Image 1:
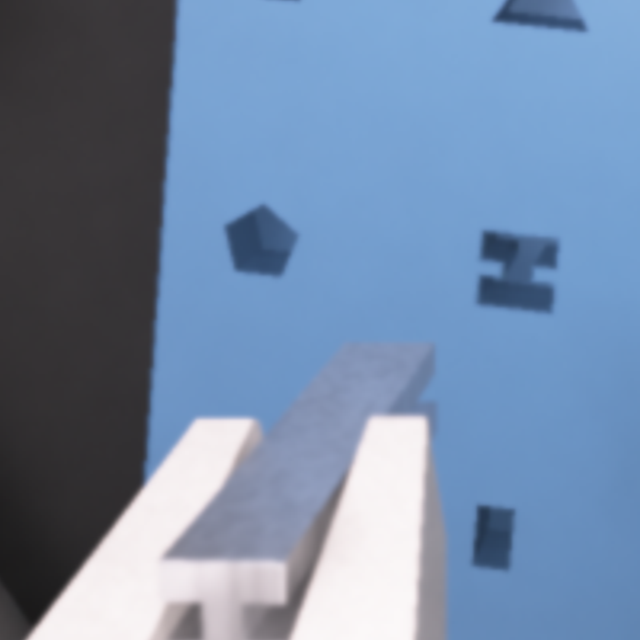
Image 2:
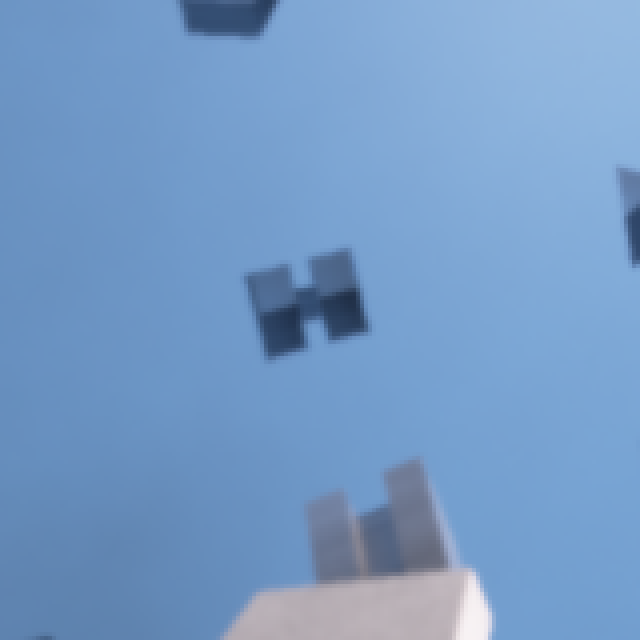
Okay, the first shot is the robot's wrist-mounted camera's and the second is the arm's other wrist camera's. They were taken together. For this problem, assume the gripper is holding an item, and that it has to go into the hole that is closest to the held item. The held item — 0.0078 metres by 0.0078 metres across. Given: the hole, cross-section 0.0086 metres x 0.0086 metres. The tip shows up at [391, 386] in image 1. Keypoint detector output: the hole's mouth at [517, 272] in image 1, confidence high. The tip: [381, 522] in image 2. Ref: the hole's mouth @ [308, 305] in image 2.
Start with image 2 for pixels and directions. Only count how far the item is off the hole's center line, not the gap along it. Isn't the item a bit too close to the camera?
Yes

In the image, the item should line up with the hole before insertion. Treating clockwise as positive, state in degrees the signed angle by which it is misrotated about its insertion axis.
-6°

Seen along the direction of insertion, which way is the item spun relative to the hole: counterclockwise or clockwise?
It's spun counterclockwise.

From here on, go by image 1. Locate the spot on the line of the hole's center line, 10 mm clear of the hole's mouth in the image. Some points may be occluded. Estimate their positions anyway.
[497, 304]

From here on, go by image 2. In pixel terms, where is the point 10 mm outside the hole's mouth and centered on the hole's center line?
[319, 366]

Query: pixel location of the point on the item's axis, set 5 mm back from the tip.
[391, 568]

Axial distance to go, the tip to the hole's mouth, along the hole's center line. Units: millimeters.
36.5 mm

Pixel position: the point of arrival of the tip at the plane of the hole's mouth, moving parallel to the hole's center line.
[325, 263]

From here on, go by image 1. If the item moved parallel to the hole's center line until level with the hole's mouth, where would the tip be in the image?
[488, 250]

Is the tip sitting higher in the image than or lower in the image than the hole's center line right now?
Higher

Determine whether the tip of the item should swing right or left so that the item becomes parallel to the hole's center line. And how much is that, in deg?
0°
